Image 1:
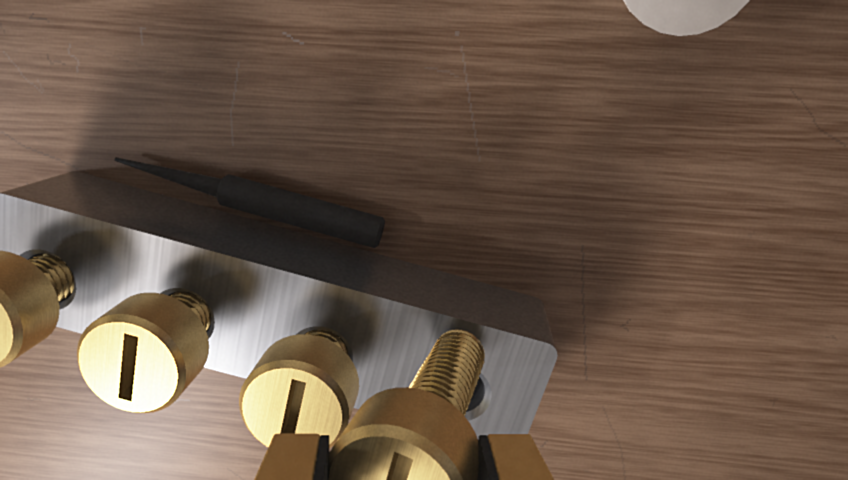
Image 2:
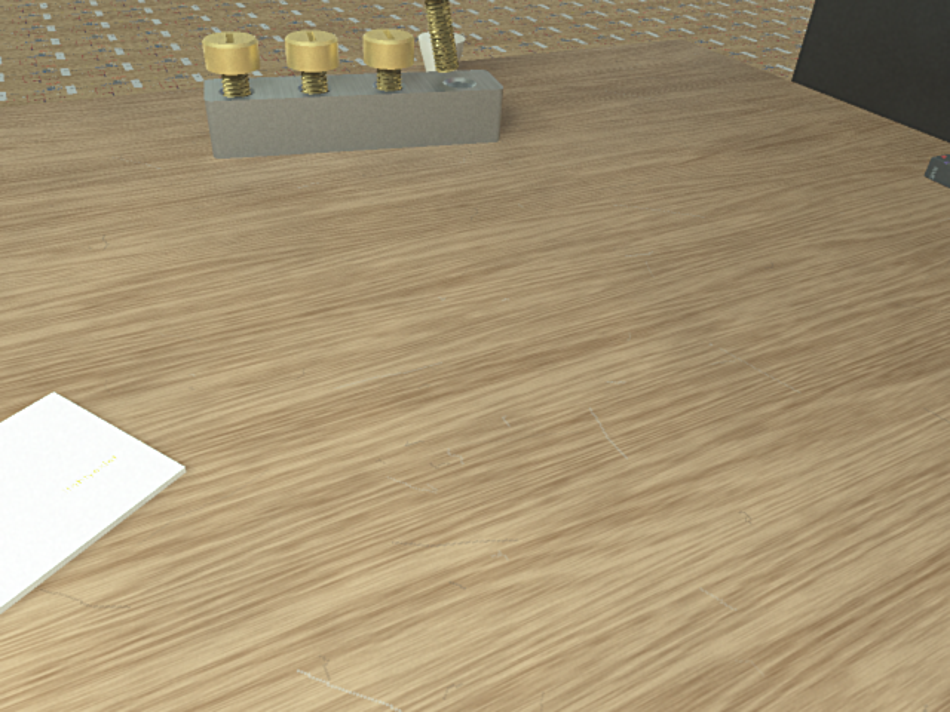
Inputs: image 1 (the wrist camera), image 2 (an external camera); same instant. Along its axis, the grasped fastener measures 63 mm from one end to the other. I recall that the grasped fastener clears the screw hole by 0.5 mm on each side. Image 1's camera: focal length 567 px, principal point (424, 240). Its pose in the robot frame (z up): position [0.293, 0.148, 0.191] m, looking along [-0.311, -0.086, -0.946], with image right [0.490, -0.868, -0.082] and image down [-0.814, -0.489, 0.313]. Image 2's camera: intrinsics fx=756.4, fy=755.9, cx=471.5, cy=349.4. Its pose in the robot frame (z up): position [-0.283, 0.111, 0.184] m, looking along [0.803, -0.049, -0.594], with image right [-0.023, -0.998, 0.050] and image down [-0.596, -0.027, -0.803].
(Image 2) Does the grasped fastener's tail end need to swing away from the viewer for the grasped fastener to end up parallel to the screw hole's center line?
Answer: Yes
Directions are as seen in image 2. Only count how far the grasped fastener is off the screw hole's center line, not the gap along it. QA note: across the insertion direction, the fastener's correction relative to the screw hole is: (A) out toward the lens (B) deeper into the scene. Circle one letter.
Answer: A
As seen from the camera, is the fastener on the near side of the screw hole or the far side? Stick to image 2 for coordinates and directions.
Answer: far
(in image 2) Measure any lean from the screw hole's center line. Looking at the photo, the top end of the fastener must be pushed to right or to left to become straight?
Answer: right
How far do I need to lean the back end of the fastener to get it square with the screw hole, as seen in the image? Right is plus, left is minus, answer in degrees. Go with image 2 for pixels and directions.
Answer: 11°
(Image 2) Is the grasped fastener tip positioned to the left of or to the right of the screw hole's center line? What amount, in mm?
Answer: 8.4 mm left
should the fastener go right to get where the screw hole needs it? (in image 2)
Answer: yes
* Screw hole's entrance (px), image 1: (458, 393)
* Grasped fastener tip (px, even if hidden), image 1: (459, 352)
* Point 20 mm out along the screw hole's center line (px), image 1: (456, 433)
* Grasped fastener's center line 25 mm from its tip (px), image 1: (439, 395)
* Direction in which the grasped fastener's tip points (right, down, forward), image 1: [0.27, -0.27, 0.92]
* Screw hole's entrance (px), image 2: (459, 82)
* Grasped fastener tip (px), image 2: (447, 68)
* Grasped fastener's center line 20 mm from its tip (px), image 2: (442, 36)
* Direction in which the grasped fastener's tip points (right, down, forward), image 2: [0.13, 0.75, 0.64]
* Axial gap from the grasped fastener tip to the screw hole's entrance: 4.2 mm
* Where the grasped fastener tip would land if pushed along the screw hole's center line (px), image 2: (447, 75)
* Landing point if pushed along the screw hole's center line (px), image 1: (460, 345)
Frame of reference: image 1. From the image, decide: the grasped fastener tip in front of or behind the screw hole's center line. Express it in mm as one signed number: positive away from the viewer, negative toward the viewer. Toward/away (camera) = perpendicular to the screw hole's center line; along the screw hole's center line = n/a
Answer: -17.2
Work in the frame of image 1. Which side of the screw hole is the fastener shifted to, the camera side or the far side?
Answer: The camera side, 17.2 mm.
